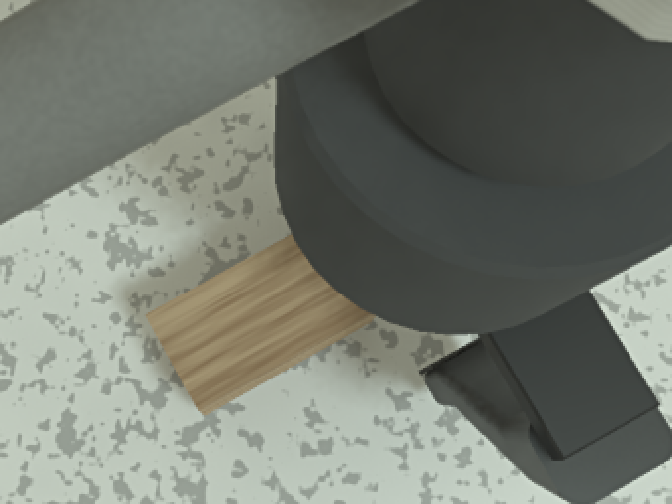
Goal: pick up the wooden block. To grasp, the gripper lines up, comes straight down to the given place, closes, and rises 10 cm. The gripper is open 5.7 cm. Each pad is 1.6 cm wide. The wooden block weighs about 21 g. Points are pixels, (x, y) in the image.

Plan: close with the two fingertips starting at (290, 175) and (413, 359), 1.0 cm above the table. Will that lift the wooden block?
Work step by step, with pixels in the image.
Way in: clear.
The fingers overlap it by 1.7 cm from their tips.
Width at the pads: 2.5 cm
Once gripped, the pads press on it head-on.
Weight: about 21 g
Center of mass: (264, 318), 2.3 cm horizontally from the middle of where it's gripped
The pads can hold that.
Answer: Yes.
